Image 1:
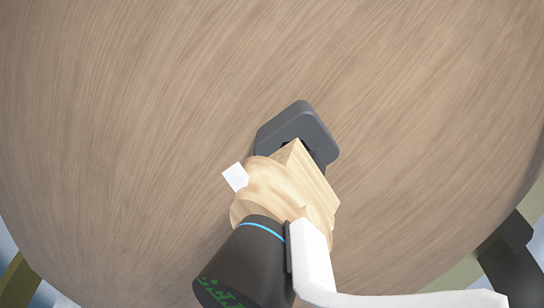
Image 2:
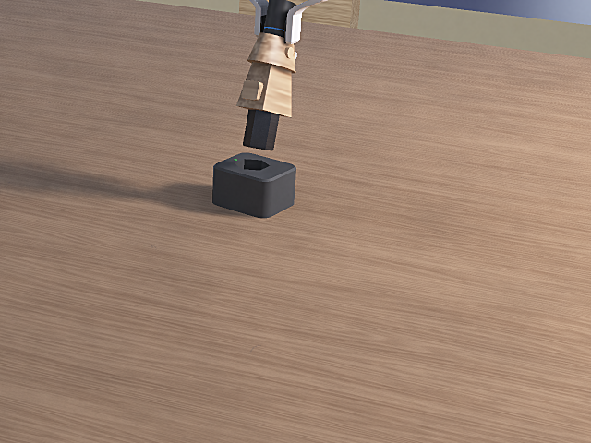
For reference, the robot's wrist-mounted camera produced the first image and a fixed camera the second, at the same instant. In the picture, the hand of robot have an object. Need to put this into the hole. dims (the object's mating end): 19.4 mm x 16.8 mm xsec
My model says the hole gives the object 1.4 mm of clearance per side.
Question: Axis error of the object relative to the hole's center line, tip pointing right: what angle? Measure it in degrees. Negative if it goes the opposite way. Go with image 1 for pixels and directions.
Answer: 13
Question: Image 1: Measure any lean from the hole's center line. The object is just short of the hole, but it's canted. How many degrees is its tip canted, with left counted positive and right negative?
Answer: -13°
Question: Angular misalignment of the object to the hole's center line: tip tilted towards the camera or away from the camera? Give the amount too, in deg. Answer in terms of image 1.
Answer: 17° away
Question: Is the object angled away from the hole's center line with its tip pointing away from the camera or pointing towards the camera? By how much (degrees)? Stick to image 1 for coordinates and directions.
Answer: 17° away
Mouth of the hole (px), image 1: [294, 155]
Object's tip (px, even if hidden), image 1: [308, 165]
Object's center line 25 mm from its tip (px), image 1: [300, 183]
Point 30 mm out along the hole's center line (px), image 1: [299, 186]
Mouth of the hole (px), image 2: [252, 164]
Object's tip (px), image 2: [257, 148]
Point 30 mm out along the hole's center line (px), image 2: [254, 118]
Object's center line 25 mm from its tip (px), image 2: [264, 108]
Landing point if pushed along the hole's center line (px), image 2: [256, 168]
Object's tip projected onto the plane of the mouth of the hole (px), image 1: [305, 154]
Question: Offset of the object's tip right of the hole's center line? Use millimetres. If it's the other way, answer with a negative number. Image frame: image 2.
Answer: 3.1
